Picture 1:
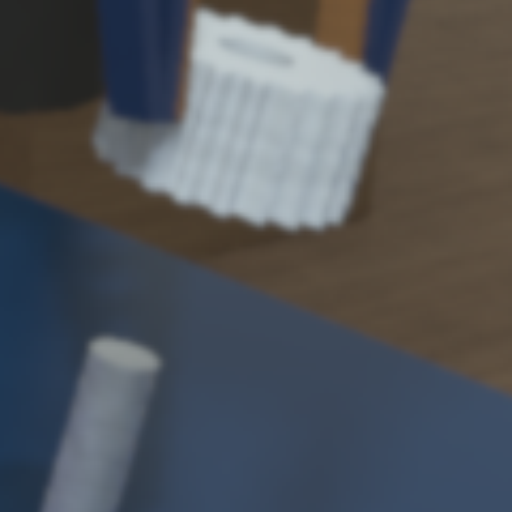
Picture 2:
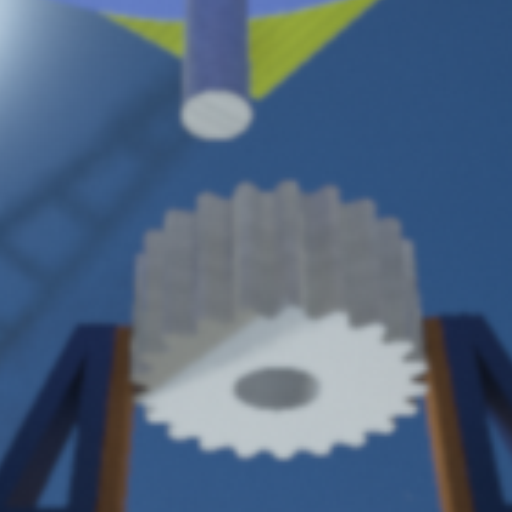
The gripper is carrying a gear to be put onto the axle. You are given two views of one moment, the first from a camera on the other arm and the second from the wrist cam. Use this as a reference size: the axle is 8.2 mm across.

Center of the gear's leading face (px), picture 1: (219,176)
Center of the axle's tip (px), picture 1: (125,354)
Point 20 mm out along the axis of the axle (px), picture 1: (172,193)
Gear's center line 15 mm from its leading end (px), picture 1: (255,54)
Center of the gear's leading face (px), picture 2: (273,269)
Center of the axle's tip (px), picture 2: (216,115)
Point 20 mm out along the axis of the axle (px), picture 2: (215,248)
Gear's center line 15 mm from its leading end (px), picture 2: (277,386)
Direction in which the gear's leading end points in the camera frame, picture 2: [0.04, -0.82, 0.58]
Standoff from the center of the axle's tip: 22.3 mm
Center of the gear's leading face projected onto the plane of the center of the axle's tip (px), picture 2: (269,119)
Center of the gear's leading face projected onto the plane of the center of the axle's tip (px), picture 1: (167,353)
